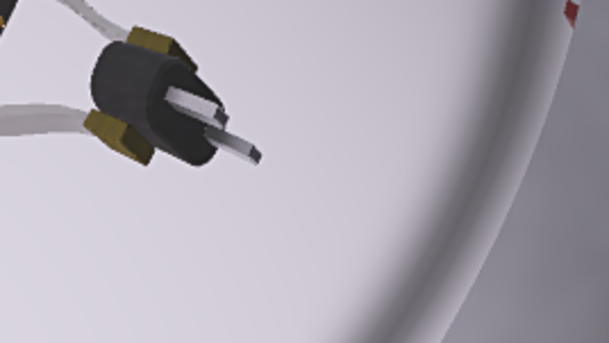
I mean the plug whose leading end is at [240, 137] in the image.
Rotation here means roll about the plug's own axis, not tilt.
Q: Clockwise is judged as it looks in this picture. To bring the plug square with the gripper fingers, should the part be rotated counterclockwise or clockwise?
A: clockwise
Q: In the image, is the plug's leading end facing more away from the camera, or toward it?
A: toward
